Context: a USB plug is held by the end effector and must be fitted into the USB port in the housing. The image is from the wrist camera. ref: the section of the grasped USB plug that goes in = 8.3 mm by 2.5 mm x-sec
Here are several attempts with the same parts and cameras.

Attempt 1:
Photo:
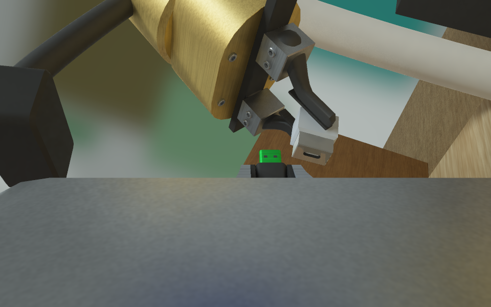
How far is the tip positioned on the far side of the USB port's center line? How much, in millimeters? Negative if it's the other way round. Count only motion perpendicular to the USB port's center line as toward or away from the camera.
-29.4
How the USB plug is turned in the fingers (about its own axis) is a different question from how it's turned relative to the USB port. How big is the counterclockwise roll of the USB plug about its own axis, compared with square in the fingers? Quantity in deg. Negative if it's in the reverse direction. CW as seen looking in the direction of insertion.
0
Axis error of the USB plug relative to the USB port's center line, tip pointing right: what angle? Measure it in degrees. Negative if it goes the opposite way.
-11
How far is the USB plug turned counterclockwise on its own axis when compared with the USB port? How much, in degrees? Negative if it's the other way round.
+9
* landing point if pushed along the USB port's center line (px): (278, 106)

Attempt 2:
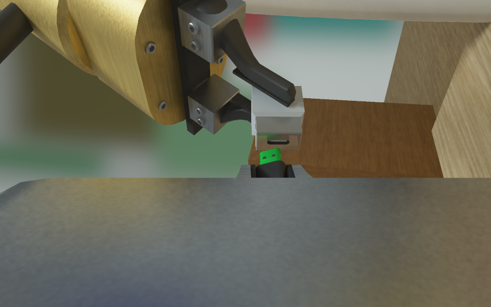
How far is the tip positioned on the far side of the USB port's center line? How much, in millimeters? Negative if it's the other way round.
+1.3
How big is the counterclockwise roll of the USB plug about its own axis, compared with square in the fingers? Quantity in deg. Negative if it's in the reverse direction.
+25
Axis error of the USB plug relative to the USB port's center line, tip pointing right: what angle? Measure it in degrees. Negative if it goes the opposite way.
0
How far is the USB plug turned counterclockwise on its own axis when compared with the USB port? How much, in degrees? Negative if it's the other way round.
+25
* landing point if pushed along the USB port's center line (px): (269, 144)

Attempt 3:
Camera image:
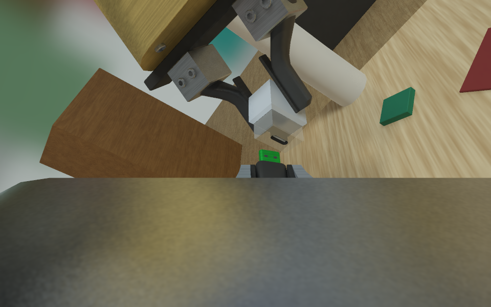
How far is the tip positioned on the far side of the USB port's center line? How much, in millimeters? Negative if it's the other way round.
-3.8
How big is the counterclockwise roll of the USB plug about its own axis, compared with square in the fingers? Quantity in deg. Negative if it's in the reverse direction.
-14
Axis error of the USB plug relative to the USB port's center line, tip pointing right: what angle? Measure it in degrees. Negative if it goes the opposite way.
-1
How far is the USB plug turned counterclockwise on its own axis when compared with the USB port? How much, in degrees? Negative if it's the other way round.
+23
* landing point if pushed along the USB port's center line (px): (268, 135)

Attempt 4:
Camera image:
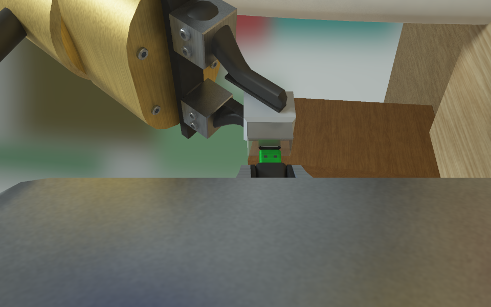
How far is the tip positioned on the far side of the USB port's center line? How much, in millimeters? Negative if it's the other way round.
0.0
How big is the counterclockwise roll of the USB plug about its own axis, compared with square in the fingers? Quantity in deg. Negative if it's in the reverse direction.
0
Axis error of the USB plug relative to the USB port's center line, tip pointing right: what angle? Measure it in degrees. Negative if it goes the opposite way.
0
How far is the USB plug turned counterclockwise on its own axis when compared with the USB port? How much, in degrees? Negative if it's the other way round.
0
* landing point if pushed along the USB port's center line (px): (269, 147)

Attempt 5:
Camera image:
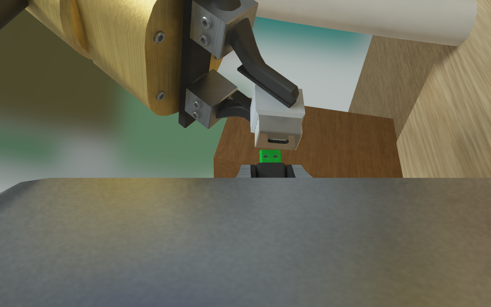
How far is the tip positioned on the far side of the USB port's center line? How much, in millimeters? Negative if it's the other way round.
-2.4
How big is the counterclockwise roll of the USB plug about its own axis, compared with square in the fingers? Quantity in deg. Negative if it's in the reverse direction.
0
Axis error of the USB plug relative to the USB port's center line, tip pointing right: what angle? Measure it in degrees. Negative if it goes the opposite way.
0
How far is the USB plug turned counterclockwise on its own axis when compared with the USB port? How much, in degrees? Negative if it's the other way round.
+7
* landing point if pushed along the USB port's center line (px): (269, 138)

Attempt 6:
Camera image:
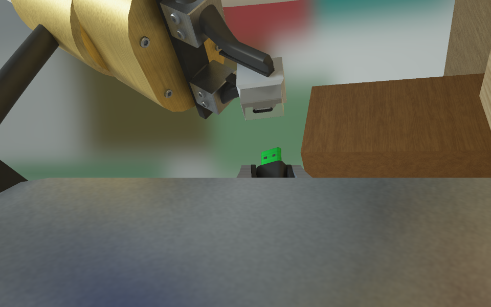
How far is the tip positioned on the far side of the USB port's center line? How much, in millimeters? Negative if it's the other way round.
-1.3
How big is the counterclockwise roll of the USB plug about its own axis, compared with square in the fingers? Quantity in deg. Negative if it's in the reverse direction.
+32
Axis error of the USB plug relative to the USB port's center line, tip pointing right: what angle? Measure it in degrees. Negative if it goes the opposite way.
+2
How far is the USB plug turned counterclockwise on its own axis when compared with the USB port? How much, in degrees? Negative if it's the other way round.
+21
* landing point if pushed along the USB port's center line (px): (269, 107)

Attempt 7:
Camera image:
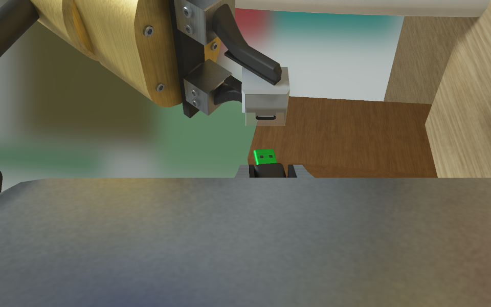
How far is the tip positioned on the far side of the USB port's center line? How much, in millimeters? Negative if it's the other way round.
-3.3
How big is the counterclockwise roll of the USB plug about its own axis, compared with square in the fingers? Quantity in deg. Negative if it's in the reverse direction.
-15
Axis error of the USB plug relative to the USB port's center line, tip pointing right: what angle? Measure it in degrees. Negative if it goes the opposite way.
-10
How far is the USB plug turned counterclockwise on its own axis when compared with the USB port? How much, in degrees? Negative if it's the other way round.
-14
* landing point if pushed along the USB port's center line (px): (262, 112)
